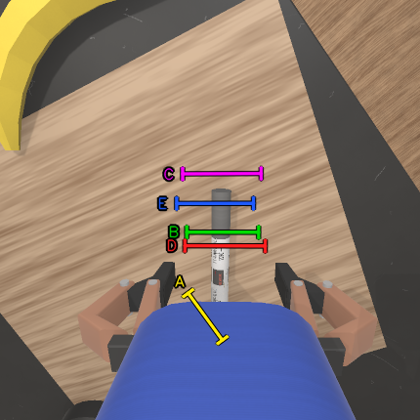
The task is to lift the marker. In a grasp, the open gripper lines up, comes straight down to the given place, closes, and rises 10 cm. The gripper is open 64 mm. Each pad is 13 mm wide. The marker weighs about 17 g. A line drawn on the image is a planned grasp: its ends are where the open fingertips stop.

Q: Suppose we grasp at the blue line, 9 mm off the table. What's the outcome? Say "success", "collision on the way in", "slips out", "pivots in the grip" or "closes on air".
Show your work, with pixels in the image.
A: Open fingertips: (176, 203) and (253, 203)
Way in: clear.
The fingers overlap it by 8 mm from their tips.
Width at the pads: 16 mm
Once gripped, the pads press on it about 5° from head-on.
Weight: about 17 g
Center of mass: (220, 266), 59 mm horizontally from the middle of where it's gripped
The pads can hold that.
Answer: success
